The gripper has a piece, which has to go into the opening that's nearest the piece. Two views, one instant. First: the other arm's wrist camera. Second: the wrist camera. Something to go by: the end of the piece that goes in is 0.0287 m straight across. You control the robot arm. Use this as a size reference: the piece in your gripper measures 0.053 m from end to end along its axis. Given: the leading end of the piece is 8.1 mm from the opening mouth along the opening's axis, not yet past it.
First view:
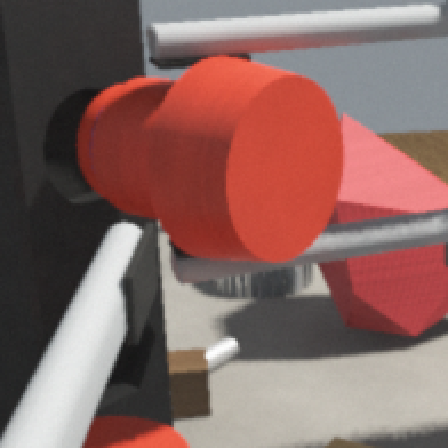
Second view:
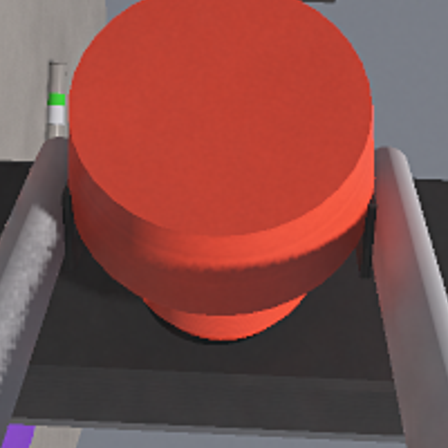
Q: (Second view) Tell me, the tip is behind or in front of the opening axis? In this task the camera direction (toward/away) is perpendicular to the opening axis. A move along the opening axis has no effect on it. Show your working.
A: The second view: tip at (223, 266), opening at (216, 271)
The first view: tip at (121, 143), opening at (92, 147)
Let g be the gap along the axis, d the offset away from the second view's camera, and s the offset to the right in the second view
s ≈ 1.2 mm
In the second view it looks 0.8 mm out along the axis: 0.41 g + 0.91 d - 0.01 s = 0.8
In the first view it looks 6.8 mm out along the axis: 0.65 g - 0.69 d - 0.32 s = 6.8
Solving: g = 8.1 mm, d = -2.8 mm
Final answer: in front
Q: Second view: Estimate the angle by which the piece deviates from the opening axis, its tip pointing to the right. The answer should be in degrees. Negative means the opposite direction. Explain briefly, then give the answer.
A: Tip at (223, 266)
50 mm back along its center line: (220, 112)
If it were straight, that would be at (216, 112)
The difference has a component of 4.3 px to the right
At about 7.41 px/mm, that's 4.3 / 7.41 = 0.6 mm
Its rear end leans asin(0.6 / 50) = 1° that way, so its tip points to the left
Final answer: -1
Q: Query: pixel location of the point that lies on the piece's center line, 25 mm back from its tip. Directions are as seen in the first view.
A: (195, 155)
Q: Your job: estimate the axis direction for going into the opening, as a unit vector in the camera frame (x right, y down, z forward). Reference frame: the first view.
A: [-0.81, -0.20, 0.55]
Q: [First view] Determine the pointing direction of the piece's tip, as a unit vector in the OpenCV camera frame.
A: [-0.81, -0.19, 0.56]
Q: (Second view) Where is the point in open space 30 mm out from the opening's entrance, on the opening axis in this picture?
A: (212, 194)
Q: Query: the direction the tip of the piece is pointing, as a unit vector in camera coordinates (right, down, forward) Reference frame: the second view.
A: [-0.02, 0.47, 0.88]
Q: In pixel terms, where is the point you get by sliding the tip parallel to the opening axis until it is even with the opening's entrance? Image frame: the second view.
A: (223, 284)
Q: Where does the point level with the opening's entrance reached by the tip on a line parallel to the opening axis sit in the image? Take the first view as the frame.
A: (99, 139)
